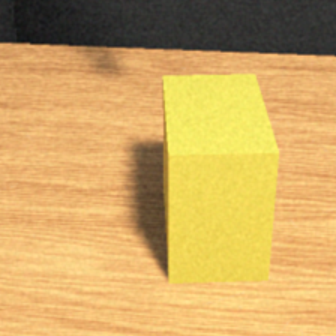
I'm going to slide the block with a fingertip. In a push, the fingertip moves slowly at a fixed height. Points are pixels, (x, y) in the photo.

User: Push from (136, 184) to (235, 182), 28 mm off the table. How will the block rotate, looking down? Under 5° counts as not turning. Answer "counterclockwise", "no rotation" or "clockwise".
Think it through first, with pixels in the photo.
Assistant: In the photo, it goes mostly right.
The center of mass is at (213, 174). Projected to the push's height, it's at (213, 193).
The push's line passes above the center of mass.
Pushing right, above the center of mass, turns it clockwise.
Answer: clockwise
